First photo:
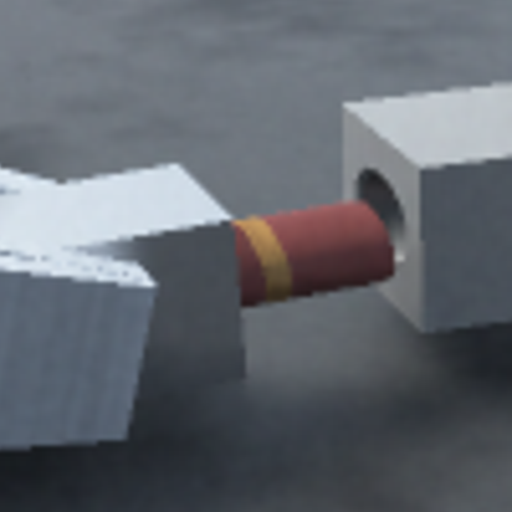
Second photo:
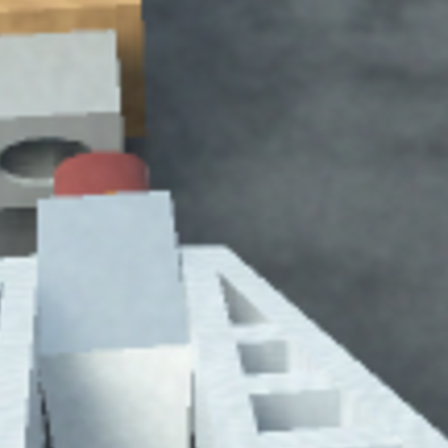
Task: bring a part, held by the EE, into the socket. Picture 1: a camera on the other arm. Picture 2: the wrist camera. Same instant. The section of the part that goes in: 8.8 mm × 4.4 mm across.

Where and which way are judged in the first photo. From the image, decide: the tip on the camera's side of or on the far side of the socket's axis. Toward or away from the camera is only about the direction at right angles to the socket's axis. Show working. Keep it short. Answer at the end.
The first photo: tip at x=372, y=240, socket at x=381, y=215
The second photo: tip at x=100, y=169, socket at x=45, y=161
Let g be the gap along the axis, d the offset away from the first photo's camera, and s the offset downward in the first photo
s ≈ 1.4 mm
In the first photo it looks 0.7 mm out along the axis: 0.95 g + 0.3 d = 0.7
In the second photo it looks 5.1 mm across the axis (right is positive): -0.92 d + 0.39 s = 5.1
Solving: g = 2.3 mm, d = -4.9 mm
=> Camera's side

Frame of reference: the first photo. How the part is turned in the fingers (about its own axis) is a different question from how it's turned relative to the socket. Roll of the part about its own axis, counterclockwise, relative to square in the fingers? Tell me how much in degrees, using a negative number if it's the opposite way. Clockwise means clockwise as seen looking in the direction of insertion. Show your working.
Across its tip, its midline runs from x=369, y=207 to x=374, y=273
Square in the fingers, that would run from x=369, y=207 to x=374, y=273
So it's rolled about 0°
=> 0

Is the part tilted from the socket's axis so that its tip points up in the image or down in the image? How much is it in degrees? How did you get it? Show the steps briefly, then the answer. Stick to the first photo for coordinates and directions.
Tip at x=372, y=240
10 mm back along its center line: x=211, y=269
If it were straight, that would be at x=210, y=261
The difference has a component of 8.1 px down in the image
At about 17.09 px/mm, that's 8.1 / 17.09 = 0.5 mm
Its rear end leans asin(0.5 / 10) = 3° that way, so its tip points up in the image
=> Up, 3°

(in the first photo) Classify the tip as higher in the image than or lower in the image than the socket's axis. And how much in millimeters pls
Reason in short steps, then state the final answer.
Tip at x=372, y=240, socket at x=381, y=215
Gap along the axis ≈ 2.3 mm
Pushed straight in, it lands at x=409, y=235
Its miss has a component of 23.4 px down in the image
Scale that way ≈ 16.59 px/mm
Offset = 23.4 / 16.59 = 1.4 mm
=> Lower, 1.4 mm
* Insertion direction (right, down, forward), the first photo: [0.96, -0.15, 0.23]
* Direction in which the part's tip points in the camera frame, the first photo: [0.96, -0.19, 0.22]
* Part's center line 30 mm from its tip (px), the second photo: x=117, y=402
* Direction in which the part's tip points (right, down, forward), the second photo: [-0.05, -0.59, 0.81]
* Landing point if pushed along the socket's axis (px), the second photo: x=100, y=155
